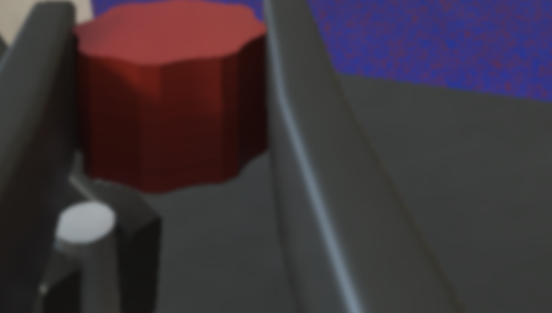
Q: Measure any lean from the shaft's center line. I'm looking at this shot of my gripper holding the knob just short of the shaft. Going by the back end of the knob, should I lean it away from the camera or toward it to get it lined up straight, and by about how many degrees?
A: Toward the camera, 11.1°
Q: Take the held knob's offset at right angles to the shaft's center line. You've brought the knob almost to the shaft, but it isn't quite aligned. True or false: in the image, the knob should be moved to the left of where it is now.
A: True
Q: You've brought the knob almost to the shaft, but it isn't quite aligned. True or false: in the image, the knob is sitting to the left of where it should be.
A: False
